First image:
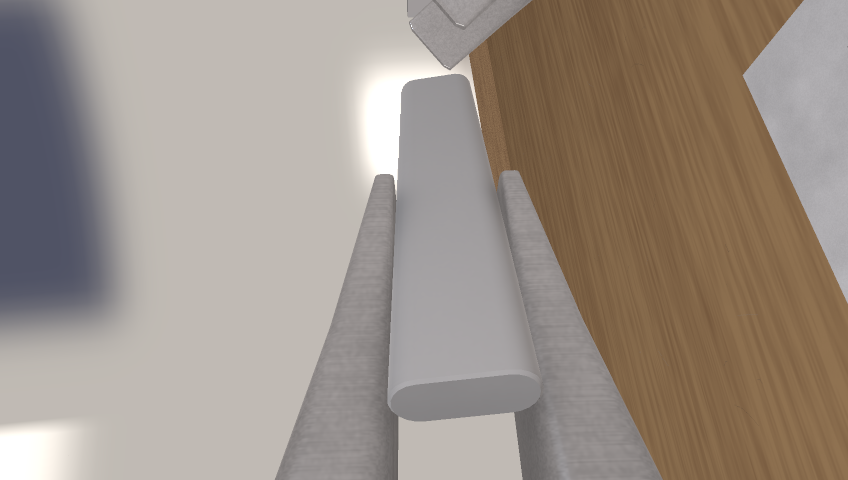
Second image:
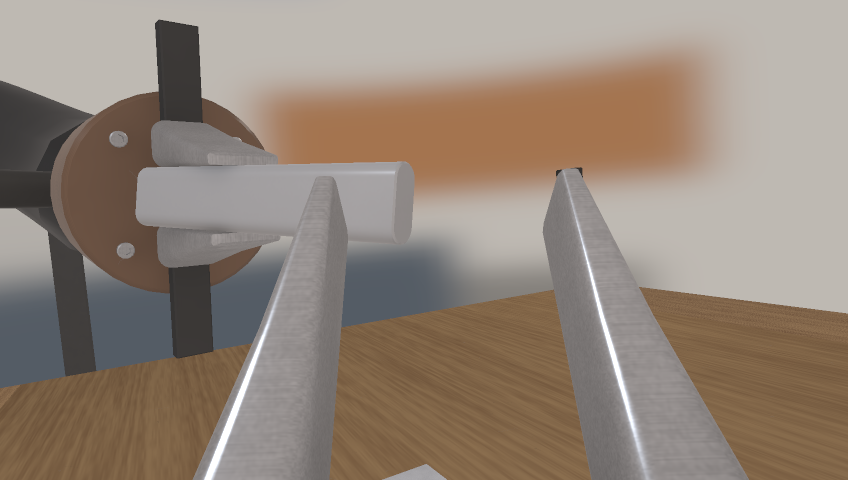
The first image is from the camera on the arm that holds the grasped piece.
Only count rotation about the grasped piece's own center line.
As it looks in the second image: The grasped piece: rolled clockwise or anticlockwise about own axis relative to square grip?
Clockwise

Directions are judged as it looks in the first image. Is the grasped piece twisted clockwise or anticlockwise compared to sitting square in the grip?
Anticlockwise

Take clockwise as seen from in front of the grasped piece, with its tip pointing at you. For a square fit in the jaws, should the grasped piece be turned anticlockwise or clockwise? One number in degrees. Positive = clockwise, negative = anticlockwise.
-7
